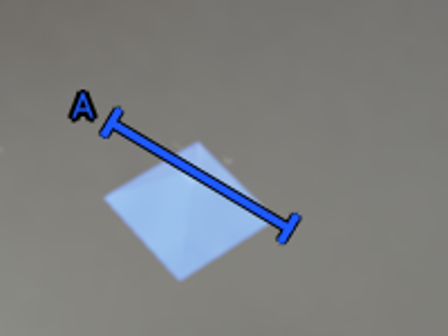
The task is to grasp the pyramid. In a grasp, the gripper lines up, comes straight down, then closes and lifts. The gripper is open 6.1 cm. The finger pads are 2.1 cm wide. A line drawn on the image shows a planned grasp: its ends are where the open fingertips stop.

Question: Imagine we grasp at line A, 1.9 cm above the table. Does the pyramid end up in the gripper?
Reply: No
